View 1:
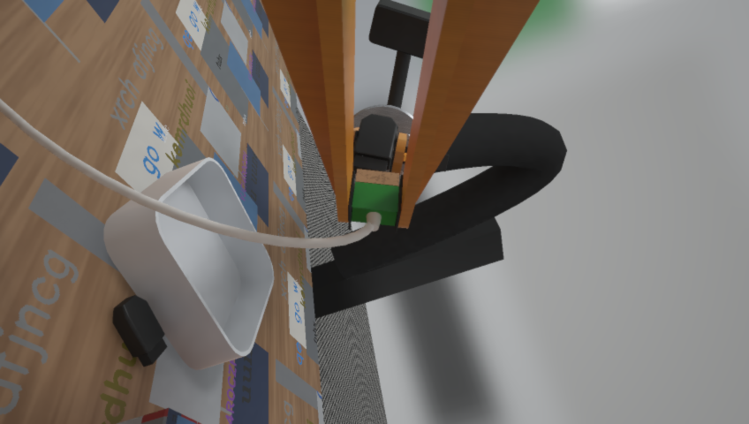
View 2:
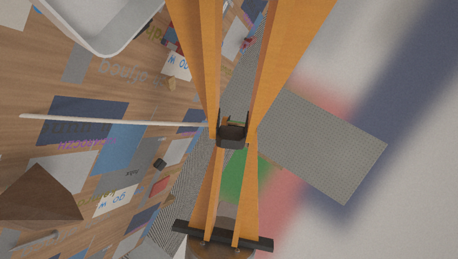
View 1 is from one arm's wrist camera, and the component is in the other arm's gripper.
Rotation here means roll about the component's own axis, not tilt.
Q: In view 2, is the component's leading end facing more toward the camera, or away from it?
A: Away
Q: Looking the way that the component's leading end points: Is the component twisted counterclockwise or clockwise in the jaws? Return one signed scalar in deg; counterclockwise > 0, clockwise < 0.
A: 0
